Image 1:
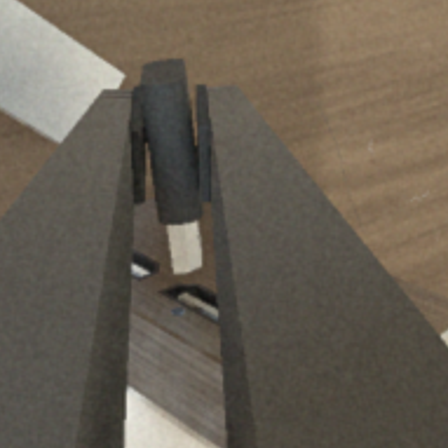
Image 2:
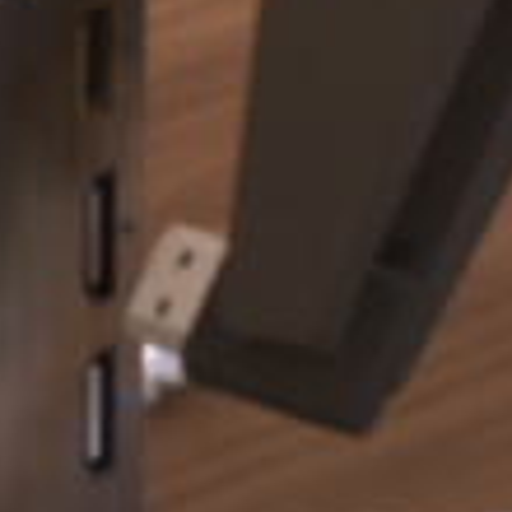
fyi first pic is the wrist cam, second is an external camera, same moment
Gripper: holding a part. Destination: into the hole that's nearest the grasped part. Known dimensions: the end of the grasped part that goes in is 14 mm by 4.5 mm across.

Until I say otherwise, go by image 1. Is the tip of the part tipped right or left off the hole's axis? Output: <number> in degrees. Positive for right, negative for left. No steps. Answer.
+3

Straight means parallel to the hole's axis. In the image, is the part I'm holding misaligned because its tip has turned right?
Yes

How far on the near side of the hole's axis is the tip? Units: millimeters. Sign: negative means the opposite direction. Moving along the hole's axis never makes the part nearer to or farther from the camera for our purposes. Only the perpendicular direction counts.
-3

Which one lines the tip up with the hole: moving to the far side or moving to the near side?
near side

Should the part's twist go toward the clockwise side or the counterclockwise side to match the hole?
counterclockwise

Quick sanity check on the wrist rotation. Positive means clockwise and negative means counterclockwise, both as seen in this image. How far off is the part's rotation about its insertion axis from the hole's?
37°

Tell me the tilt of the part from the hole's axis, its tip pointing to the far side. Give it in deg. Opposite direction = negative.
-5

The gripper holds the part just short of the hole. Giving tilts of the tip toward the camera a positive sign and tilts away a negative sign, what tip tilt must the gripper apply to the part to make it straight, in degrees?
-5°
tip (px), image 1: (187, 256)
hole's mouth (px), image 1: (203, 301)
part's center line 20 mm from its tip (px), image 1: (172, 141)
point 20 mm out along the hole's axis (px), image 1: (196, 191)
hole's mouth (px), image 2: (99, 239)
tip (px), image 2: (150, 279)
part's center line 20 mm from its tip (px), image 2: (299, 329)
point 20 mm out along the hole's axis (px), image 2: (247, 271)
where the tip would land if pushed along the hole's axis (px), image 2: (99, 267)
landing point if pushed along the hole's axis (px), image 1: (190, 294)
